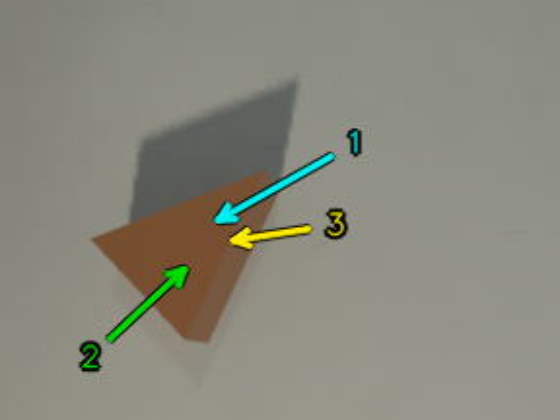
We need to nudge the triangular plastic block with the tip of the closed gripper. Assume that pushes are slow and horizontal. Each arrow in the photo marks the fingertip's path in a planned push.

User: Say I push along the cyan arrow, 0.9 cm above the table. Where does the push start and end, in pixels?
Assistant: From (331, 156) to (218, 219)

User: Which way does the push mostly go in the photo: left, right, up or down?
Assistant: left

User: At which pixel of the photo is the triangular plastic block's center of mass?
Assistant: (192, 256)

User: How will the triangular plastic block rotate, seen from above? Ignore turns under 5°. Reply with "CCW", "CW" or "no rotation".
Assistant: CCW
